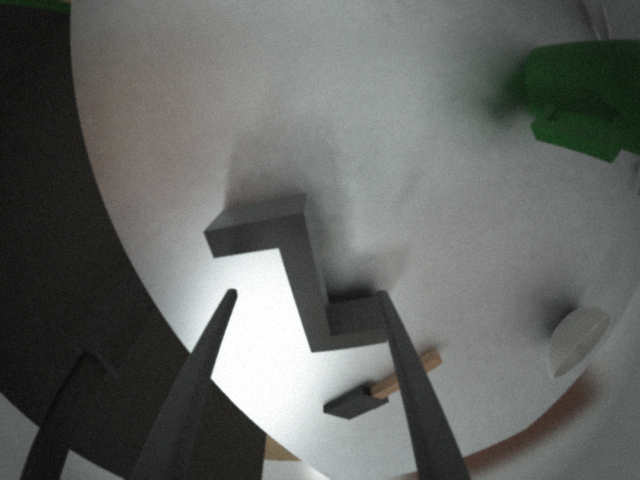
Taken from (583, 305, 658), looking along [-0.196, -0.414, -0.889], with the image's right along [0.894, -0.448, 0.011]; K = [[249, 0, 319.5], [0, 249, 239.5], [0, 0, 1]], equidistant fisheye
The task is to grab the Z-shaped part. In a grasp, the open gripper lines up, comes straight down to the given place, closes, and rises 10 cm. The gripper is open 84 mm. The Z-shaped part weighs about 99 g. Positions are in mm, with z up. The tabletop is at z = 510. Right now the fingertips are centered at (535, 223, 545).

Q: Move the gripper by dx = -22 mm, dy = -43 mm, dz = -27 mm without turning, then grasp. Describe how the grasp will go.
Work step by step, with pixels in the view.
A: Open fingertips: (256, 317) and (361, 318)
Their height above the table: 8 mm
Way in: a finger hits the Z-shaped part at (372, 341).
Answer: A finger hits the Z-shaped part on the way in.

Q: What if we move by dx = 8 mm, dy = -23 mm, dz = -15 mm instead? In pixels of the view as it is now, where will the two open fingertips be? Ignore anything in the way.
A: (271, 299) and (393, 298)

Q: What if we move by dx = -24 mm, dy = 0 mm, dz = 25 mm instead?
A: (196, 330) and (342, 338)

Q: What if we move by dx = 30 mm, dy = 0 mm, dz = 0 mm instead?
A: (279, 275) and (422, 274)

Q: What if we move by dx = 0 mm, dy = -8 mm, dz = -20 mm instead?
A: (252, 282) and (374, 283)

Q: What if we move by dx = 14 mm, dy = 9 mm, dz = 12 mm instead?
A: (242, 286) and (399, 286)
